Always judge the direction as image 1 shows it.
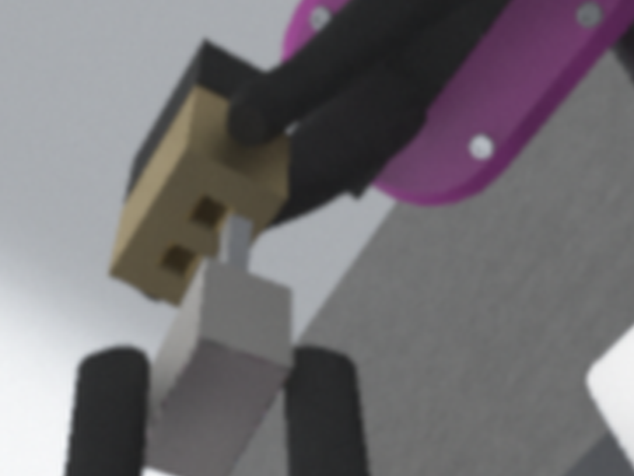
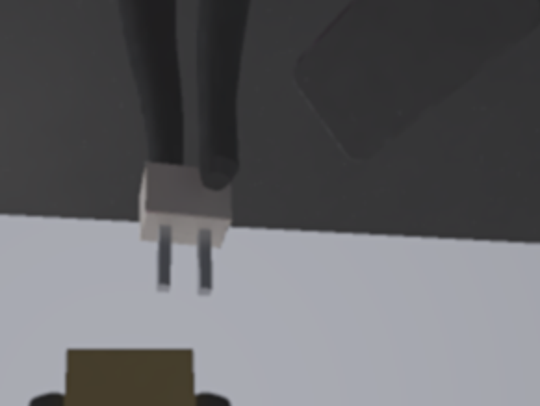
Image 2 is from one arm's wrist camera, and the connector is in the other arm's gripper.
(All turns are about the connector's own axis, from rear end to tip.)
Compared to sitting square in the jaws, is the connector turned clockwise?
yes

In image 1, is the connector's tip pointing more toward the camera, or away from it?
away
